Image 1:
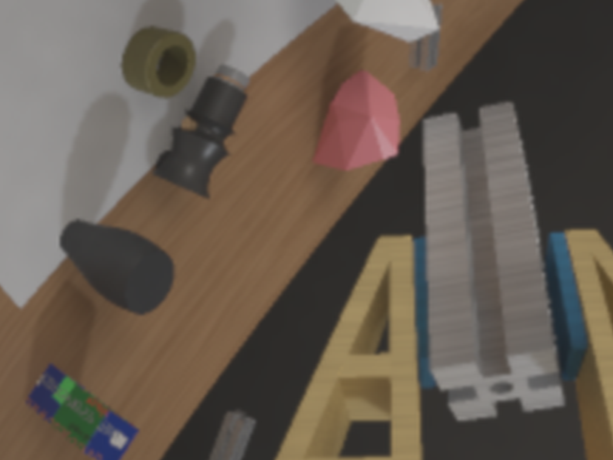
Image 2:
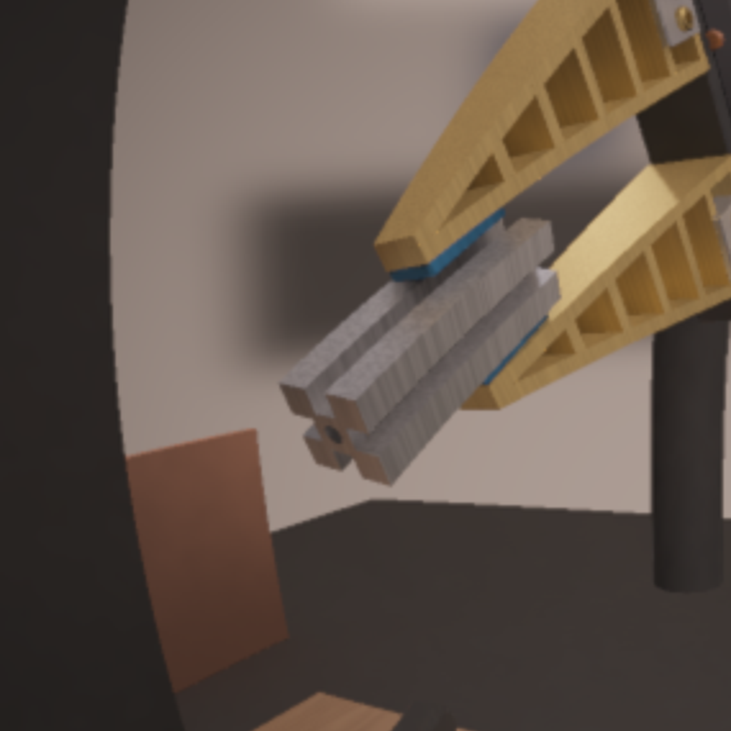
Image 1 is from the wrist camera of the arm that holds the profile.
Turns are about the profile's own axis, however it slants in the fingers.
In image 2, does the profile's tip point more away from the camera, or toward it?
Toward

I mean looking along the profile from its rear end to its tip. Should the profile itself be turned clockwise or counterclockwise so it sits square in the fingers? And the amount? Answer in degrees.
Clockwise, 14°
